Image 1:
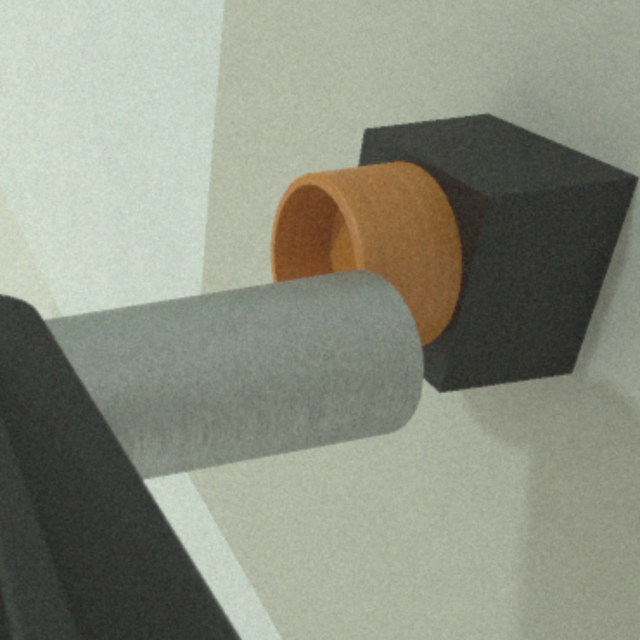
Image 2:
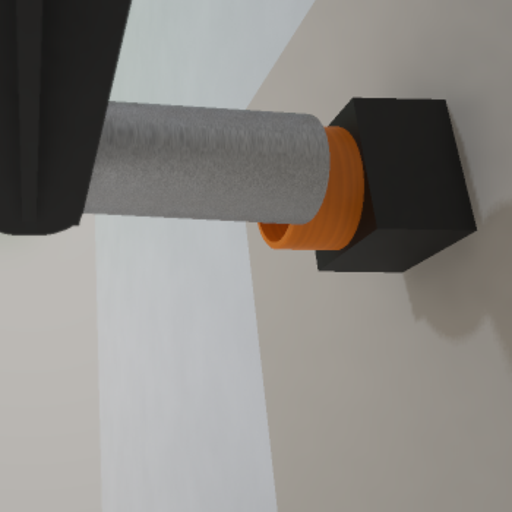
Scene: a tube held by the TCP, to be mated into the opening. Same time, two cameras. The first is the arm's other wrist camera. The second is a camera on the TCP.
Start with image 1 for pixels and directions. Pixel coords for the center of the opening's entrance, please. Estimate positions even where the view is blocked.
(311, 268)
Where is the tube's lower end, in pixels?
(367, 352)
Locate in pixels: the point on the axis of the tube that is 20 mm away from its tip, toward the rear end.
(247, 372)
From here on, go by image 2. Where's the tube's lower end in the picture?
(302, 169)
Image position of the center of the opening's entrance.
(273, 187)
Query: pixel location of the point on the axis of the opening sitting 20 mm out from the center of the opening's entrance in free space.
(198, 186)
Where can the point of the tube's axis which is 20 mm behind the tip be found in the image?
(220, 164)
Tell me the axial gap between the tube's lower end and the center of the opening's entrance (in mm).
1.0
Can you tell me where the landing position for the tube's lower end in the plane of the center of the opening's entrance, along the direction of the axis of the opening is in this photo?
(306, 169)
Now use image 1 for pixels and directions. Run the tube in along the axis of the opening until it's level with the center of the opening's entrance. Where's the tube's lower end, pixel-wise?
(373, 351)
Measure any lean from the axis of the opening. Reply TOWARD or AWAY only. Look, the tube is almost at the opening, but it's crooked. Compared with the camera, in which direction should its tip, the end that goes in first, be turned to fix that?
TOWARD
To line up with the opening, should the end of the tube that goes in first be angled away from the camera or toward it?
toward
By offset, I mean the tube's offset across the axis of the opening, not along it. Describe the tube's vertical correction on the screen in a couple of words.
Move it up
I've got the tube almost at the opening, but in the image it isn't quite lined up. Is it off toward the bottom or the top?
bottom
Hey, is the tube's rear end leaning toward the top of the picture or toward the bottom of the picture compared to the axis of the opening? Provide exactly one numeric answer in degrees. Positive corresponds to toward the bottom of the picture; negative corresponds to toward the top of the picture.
1
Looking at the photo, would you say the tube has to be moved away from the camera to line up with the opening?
Yes
